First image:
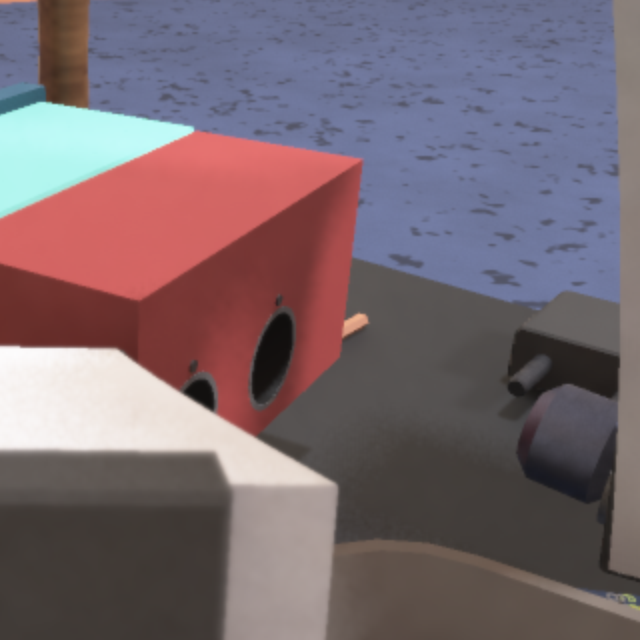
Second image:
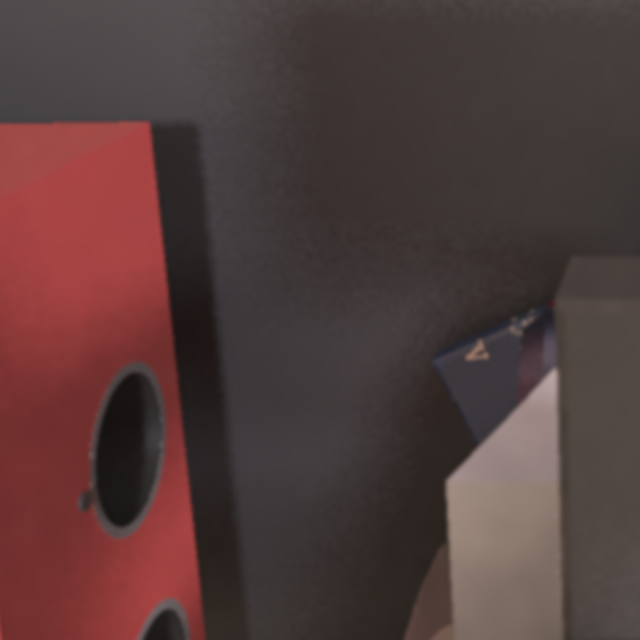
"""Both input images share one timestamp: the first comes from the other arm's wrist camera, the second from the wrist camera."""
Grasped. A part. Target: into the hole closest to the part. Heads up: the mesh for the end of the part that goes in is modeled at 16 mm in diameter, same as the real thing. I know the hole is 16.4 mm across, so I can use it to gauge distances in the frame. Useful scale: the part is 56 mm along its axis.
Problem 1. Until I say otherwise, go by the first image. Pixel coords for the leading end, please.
[532, 424]
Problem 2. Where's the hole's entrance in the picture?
[272, 358]
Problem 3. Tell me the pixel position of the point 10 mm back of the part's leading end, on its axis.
[598, 451]
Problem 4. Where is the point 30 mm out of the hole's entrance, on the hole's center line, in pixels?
[447, 407]
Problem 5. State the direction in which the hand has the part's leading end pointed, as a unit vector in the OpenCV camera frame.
[-0.75, -0.35, 0.57]
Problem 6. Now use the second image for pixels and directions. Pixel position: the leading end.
[518, 379]
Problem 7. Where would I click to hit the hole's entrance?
[130, 448]
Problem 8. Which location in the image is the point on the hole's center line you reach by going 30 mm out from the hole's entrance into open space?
[411, 437]
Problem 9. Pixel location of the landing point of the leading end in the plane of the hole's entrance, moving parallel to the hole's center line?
[132, 392]
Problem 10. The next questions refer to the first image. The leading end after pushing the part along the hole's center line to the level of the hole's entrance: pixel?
[285, 356]
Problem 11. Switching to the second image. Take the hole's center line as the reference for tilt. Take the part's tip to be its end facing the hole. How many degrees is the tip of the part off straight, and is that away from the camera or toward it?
7°, toward the camera
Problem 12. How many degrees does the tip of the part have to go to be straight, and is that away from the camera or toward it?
7°, away from the camera
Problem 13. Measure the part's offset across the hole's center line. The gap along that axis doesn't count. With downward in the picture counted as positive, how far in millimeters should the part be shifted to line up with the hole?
+5.9 mm
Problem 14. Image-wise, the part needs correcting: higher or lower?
Lower
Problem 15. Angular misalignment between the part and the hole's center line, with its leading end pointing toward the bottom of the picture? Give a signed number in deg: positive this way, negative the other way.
-4
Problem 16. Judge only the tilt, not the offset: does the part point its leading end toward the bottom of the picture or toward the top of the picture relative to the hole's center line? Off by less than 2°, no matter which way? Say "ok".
Up
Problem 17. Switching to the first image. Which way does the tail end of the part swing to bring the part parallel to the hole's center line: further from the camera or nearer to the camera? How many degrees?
Further, 4°
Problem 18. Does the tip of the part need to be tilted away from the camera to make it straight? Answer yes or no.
no
